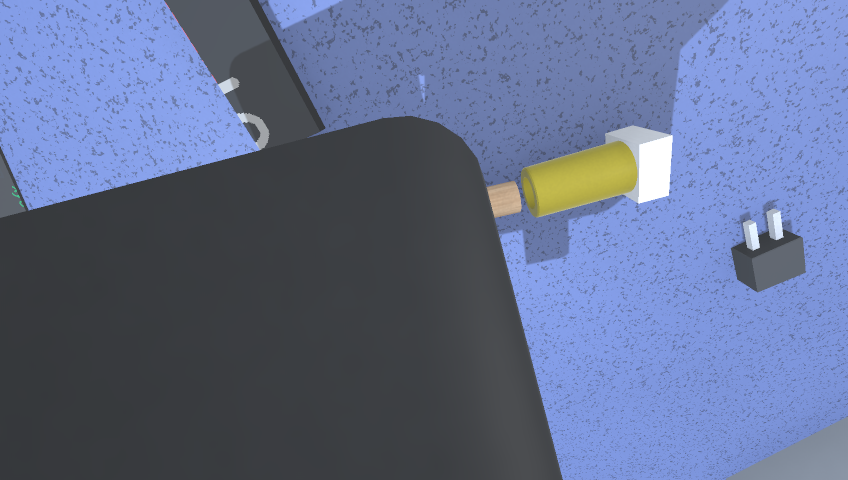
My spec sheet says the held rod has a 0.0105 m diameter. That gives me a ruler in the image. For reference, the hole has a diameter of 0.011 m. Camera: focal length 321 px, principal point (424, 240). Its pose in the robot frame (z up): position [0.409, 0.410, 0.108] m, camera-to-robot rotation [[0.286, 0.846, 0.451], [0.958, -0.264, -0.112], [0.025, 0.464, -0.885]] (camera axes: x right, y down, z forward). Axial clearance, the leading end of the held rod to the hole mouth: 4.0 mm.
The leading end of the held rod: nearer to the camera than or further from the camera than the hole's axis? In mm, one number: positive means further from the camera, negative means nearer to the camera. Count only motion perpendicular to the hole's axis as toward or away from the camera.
+0.1

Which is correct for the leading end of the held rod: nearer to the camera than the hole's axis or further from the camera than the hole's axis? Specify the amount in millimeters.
0.1 mm further

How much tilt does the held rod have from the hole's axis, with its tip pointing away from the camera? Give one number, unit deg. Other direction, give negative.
+1

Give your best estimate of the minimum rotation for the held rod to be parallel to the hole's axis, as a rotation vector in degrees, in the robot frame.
[0, 0, 3]

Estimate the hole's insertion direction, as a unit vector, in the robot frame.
[0.00, 1.00, 0.00]

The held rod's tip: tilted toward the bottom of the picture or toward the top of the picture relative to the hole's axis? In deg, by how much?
3 deg down
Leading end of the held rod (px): (516, 196)
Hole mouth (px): (528, 193)
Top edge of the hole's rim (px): (524, 176)
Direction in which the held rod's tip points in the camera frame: [0.97, -0.22, -0.09]
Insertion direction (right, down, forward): [0.96, -0.26, -0.11]
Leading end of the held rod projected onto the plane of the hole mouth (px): (528, 193)
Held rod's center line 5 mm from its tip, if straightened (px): (501, 200)
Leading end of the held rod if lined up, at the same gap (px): (516, 196)
